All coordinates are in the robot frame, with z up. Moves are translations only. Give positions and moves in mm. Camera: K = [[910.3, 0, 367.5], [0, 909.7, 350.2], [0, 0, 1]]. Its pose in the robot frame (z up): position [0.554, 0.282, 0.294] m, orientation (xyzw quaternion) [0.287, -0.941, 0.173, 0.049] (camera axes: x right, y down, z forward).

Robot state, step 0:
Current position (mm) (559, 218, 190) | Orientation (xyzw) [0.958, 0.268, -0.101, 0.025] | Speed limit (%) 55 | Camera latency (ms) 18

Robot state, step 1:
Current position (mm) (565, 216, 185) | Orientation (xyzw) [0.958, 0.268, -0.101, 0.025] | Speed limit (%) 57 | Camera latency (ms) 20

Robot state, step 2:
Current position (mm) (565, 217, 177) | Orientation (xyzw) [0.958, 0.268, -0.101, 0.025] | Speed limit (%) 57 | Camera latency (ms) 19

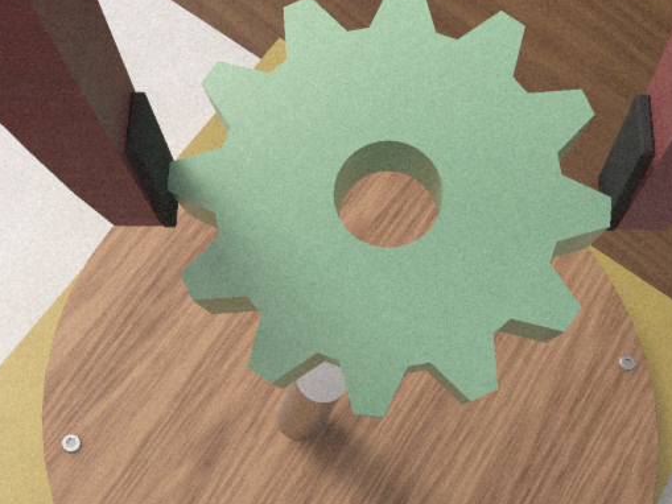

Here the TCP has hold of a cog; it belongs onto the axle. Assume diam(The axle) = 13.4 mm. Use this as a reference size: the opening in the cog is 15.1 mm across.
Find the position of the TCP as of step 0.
(559, 218, 190)

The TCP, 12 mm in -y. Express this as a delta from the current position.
(0, -12, 0)

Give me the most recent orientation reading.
[0.958, 0.268, -0.101, 0.025]
